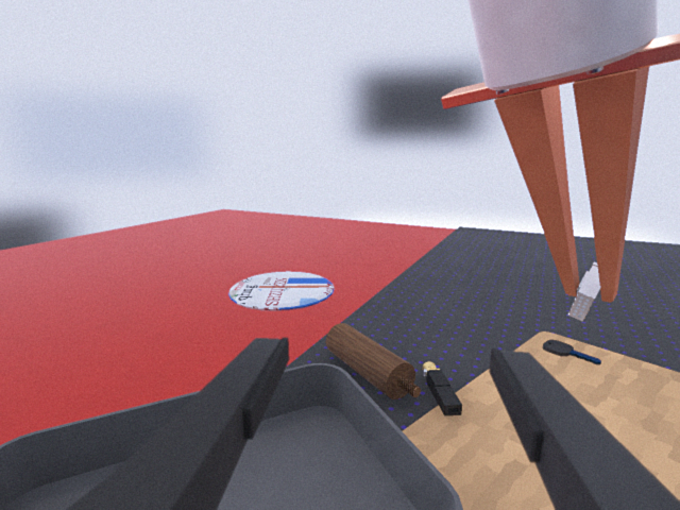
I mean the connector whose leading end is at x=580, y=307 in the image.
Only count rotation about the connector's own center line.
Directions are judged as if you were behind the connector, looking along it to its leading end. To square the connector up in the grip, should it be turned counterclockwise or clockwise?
Clockwise

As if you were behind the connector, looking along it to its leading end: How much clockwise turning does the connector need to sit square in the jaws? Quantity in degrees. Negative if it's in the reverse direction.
22

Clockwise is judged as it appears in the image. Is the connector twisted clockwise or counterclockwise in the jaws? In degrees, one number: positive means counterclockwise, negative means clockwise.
-22

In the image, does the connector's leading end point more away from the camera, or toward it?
Toward
